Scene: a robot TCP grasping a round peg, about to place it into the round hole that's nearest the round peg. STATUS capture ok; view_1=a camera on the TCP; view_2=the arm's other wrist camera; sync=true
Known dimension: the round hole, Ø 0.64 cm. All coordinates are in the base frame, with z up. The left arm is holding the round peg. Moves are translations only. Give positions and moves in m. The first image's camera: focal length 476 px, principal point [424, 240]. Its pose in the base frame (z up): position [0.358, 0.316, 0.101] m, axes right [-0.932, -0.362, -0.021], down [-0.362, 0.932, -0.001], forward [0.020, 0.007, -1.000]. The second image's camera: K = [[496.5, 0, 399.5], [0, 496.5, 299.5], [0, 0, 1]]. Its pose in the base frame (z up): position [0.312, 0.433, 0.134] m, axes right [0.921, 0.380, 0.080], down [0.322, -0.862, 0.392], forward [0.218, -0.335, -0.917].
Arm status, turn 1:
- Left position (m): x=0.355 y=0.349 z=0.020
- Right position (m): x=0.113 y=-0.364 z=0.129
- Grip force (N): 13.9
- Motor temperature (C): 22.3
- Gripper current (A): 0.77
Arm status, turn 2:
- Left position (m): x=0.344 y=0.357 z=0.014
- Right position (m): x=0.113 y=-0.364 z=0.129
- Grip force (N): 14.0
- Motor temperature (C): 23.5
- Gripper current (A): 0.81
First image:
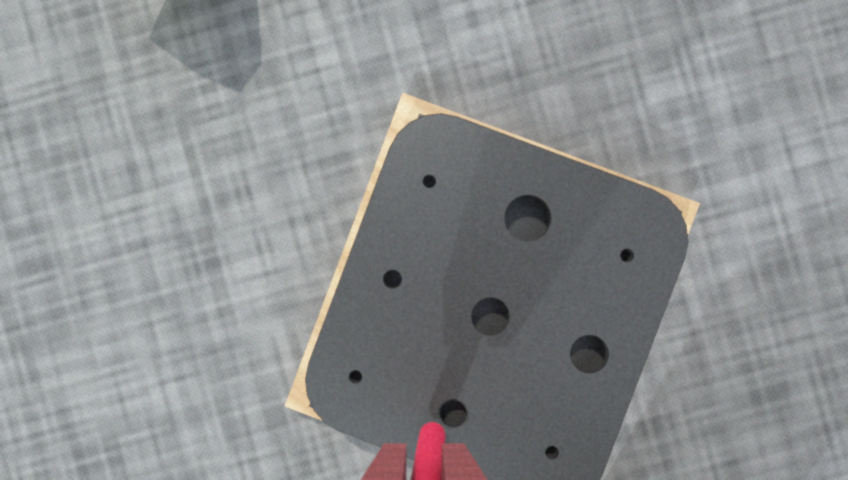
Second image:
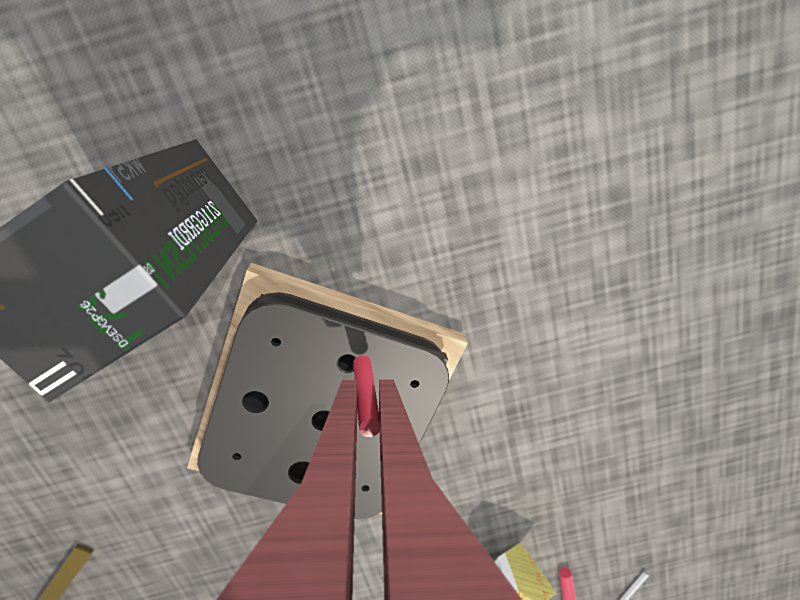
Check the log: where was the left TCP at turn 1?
x=0.355 y=0.349 z=0.020
